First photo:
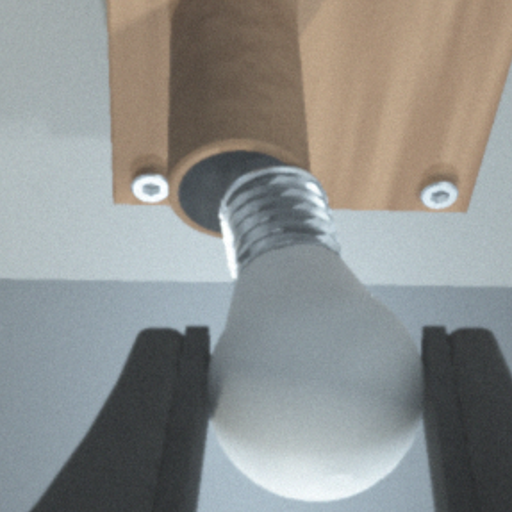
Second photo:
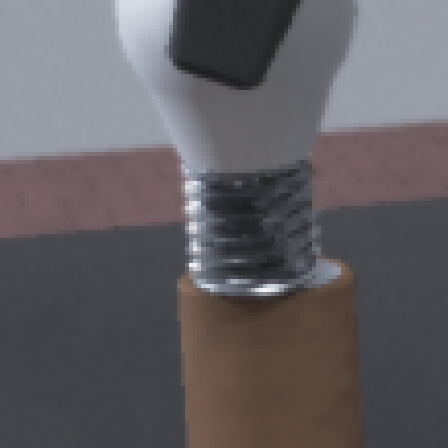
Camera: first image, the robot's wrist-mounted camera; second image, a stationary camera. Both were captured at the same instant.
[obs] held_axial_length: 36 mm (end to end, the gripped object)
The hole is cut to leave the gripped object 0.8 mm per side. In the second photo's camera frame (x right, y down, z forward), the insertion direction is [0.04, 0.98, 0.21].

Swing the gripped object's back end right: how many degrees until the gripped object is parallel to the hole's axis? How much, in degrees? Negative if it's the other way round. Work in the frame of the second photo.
+0.7
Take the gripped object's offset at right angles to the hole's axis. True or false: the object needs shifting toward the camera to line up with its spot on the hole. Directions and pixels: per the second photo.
False
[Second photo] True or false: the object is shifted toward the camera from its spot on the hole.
True
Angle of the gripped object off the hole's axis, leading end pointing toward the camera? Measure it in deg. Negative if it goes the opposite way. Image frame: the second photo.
-7.0
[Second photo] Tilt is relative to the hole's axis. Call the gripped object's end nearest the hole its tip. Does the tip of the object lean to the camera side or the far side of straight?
It leans to the far side, by 7.0°.
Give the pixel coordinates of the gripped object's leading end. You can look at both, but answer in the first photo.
[272, 201]
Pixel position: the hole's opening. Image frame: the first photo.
[239, 194]
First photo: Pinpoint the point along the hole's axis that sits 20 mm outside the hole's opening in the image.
[244, 341]
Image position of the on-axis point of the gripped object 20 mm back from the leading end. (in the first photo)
[305, 345]
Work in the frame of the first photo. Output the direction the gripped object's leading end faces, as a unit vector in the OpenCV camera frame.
[-0.19, -0.74, 0.64]
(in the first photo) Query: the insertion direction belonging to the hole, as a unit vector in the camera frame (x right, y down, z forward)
[-0.07, -0.75, 0.65]
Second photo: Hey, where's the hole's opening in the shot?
[265, 275]
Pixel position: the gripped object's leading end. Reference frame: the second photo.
[255, 275]
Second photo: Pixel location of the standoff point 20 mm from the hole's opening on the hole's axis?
[253, 58]
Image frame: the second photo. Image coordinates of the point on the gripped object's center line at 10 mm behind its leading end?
[248, 171]
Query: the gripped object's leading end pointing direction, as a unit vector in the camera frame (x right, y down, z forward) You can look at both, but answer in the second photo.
[0.04, 0.94, 0.33]
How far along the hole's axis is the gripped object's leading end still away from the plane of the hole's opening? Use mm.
0.8 mm
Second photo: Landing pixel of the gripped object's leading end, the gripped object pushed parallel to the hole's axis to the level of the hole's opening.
[256, 284]
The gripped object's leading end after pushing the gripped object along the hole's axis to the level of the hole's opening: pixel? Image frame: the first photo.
[272, 195]
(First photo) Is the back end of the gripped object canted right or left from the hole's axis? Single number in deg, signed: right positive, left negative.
+7.1
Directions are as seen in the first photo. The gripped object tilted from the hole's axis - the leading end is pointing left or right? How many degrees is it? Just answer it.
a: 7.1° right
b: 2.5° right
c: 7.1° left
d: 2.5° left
c
